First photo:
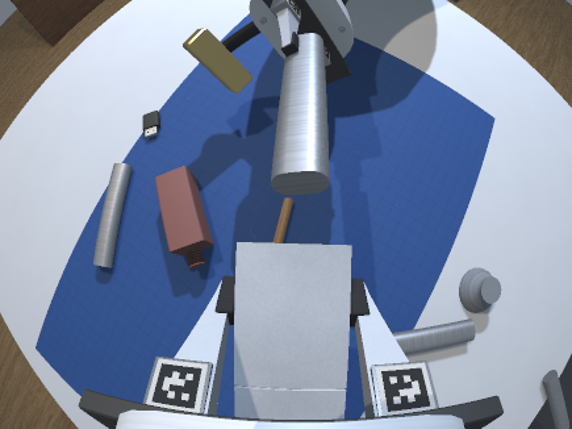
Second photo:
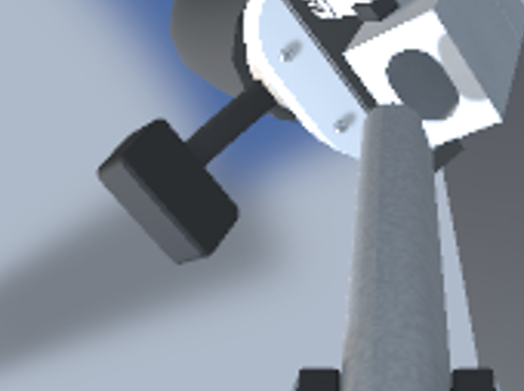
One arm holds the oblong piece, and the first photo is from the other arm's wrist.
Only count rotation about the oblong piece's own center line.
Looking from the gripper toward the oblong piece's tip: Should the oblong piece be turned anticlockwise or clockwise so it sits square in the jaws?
clockwise
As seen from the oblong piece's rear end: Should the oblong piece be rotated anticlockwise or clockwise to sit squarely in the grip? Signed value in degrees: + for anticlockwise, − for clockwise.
-19
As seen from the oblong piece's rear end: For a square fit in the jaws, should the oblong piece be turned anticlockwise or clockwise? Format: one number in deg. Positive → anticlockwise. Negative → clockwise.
-19
